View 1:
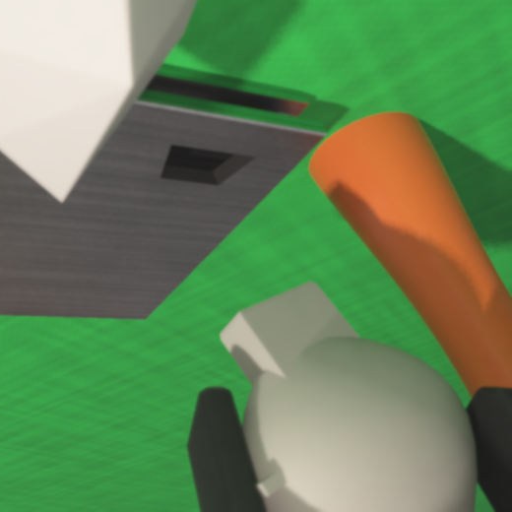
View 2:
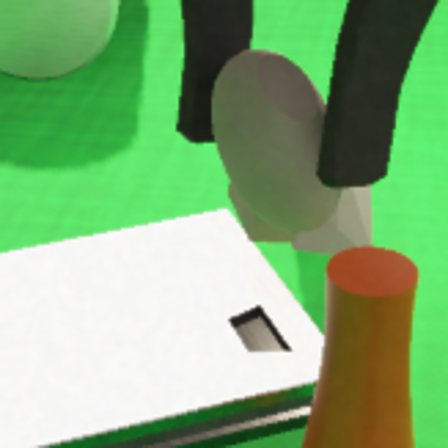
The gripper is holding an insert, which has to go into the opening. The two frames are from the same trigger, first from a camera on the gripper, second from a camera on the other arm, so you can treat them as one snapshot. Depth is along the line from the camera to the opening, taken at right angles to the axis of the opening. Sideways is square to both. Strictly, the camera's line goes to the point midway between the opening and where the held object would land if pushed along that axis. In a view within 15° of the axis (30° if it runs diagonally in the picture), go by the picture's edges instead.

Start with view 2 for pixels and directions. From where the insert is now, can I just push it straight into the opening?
No. Swing the insert's rear end 8.4° left and 17.8° to the far side, pivoting on its tip. Then guide it straight in.
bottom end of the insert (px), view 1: (260, 309)
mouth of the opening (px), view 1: (202, 166)
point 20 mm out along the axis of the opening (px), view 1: (238, 255)
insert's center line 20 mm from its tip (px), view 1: (348, 427)
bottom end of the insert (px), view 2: (258, 214)
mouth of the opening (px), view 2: (256, 331)
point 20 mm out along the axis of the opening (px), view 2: (257, 255)
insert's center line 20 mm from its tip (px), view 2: (273, 146)
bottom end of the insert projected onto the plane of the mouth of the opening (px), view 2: (257, 331)
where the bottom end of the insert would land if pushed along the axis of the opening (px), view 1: (202, 166)
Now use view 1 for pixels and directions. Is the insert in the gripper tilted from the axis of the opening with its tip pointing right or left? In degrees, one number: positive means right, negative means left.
-14.7
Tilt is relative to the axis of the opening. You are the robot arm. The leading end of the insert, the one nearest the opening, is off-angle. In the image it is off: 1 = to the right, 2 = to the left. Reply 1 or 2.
2
